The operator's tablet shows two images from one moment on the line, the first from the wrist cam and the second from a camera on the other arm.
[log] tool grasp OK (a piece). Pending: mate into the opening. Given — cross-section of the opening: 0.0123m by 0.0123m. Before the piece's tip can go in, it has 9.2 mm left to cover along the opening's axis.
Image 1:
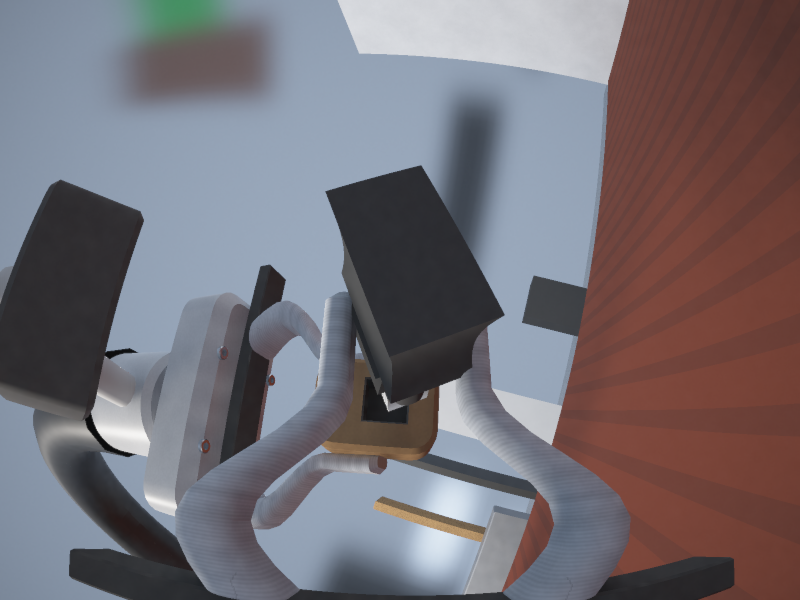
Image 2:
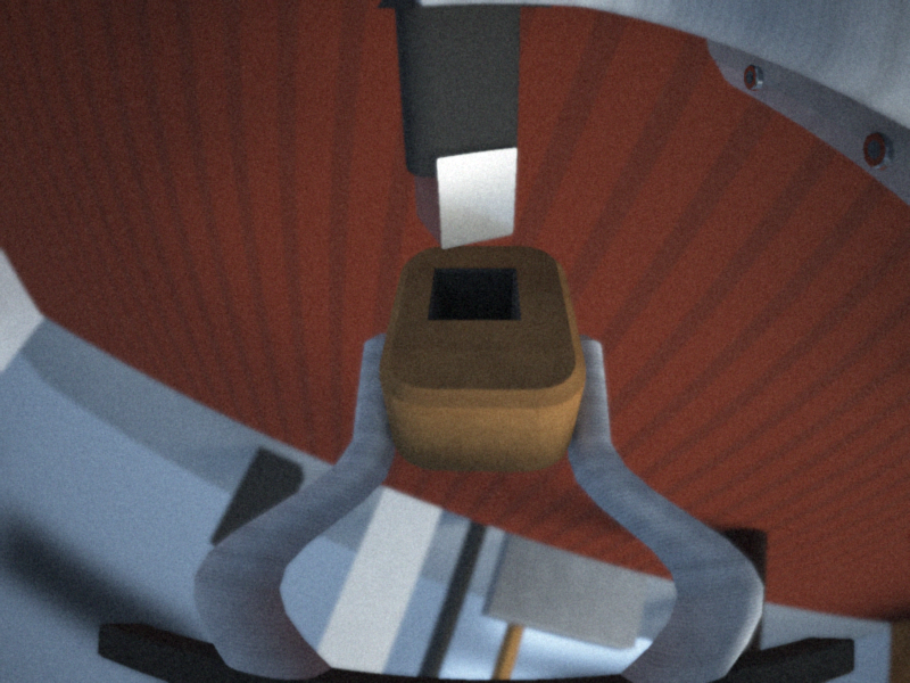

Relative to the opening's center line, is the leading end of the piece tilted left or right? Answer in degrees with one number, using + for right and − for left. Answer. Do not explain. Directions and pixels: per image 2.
-0.7

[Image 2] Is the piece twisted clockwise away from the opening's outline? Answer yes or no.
No

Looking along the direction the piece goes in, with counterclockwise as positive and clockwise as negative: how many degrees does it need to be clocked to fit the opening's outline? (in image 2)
-24.6°

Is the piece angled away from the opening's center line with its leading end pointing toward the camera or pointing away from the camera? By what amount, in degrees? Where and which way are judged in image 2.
toward, 0.9 degrees

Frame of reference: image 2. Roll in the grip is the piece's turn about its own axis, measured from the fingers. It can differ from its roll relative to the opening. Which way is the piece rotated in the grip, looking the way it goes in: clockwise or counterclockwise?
counterclockwise

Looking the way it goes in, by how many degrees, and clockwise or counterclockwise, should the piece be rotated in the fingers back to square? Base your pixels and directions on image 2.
It should be rotated 21.7° clockwise back to square.

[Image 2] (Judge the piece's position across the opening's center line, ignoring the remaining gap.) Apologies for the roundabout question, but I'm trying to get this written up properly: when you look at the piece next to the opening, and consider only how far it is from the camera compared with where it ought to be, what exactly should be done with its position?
Move it closer to the camera

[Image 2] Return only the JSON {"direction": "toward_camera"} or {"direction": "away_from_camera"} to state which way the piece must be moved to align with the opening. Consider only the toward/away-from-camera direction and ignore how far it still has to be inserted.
{"direction": "toward_camera"}

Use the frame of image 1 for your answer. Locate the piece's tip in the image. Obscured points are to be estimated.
[400, 386]

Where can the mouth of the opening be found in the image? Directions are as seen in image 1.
[386, 400]

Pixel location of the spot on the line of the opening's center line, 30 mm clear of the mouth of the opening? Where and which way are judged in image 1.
[381, 365]

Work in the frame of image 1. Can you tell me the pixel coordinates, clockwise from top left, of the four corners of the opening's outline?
[366, 378], [408, 381], [406, 422], [362, 419]

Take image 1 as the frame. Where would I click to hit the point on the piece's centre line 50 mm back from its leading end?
[404, 299]

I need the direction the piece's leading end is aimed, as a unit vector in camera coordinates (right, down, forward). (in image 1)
[0.00, 0.44, 0.90]

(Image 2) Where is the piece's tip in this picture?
[463, 226]

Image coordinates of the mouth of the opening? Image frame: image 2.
[474, 292]

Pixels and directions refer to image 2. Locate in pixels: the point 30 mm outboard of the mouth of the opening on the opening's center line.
[470, 94]

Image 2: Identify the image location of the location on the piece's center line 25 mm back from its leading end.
[459, 55]

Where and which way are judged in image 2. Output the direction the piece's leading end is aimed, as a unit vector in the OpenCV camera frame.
[0.03, 0.73, 0.68]

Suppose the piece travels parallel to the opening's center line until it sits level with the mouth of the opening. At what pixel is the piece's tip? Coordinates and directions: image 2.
[464, 277]

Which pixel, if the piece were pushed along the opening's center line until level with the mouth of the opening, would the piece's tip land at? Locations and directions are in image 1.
[400, 395]

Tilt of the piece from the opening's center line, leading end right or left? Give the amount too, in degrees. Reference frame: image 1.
left, 0.9 degrees

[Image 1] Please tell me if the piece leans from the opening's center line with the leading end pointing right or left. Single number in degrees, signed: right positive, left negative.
-0.9

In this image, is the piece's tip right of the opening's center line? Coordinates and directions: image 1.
yes

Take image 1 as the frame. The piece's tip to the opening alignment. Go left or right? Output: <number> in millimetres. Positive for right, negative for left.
-4.1
